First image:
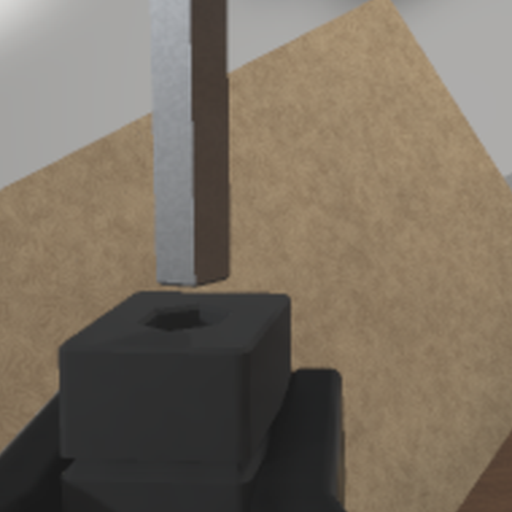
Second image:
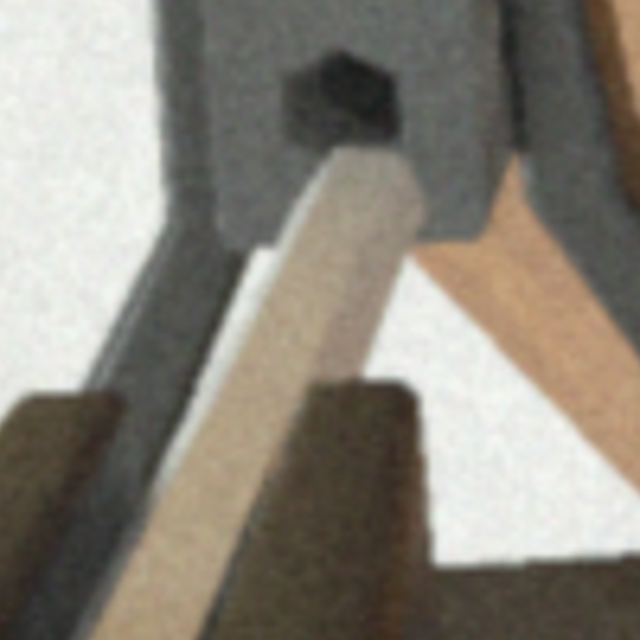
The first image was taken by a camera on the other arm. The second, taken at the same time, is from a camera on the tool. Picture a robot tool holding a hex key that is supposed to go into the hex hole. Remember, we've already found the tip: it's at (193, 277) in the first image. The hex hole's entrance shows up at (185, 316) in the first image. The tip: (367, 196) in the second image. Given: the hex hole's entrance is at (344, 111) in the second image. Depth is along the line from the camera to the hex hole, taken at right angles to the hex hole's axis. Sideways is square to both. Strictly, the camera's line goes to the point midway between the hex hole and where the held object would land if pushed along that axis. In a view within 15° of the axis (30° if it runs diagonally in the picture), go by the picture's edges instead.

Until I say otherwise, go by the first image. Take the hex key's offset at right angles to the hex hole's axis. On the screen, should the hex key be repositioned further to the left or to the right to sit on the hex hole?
It should be repositioned further to the left.

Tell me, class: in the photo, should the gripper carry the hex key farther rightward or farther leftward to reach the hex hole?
It should carry it farther leftward.

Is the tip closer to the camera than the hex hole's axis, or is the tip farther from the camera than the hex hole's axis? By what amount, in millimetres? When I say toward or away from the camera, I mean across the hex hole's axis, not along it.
4.1 mm closer

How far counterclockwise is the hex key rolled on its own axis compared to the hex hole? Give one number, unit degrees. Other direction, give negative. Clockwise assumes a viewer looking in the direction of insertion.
+20

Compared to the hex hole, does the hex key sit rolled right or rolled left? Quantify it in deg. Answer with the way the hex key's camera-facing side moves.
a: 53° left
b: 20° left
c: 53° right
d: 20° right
d

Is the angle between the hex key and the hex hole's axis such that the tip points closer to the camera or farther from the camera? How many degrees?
3° farther

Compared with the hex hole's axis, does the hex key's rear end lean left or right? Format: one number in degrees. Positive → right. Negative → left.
0
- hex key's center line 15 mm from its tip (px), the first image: (190, 105)
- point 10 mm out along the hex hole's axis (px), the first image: (183, 208)
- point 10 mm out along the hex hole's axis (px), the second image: (307, 168)
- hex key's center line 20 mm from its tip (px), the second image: (294, 360)
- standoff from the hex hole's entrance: 4.6 mm
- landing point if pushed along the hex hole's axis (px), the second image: (382, 169)
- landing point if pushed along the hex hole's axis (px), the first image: (194, 329)

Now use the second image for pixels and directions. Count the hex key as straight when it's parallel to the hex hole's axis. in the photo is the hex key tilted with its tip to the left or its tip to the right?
left

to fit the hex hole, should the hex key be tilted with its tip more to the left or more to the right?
right
